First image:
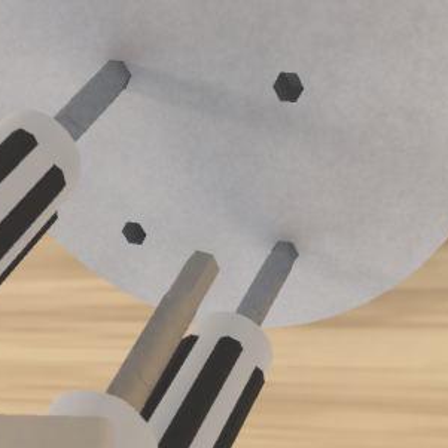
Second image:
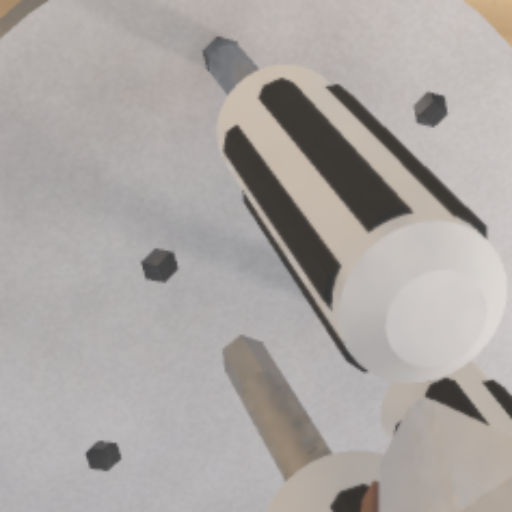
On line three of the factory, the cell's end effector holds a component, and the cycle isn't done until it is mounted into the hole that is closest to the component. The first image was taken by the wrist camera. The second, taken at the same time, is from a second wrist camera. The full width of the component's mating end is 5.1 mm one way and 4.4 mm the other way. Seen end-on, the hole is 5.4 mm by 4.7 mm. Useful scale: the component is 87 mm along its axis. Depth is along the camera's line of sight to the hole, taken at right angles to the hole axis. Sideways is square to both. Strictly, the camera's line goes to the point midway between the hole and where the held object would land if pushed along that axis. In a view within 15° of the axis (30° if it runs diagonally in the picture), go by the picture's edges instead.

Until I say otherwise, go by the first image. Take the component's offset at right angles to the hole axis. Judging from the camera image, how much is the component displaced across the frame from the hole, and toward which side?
1.1 mm toward the right
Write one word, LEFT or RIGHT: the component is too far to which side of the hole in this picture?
RIGHT
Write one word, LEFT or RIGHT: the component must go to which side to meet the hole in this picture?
LEFT
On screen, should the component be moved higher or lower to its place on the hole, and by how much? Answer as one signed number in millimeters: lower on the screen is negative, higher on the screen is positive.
+7.3 mm
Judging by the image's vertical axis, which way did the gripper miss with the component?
Down
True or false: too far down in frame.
True
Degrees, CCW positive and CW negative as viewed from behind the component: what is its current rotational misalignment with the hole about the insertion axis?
-9°
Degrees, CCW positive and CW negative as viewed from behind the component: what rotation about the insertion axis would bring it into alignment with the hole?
9°
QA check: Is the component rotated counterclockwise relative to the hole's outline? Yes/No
No
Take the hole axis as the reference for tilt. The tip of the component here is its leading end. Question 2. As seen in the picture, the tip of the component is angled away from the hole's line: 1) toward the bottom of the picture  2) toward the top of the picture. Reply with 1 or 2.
2
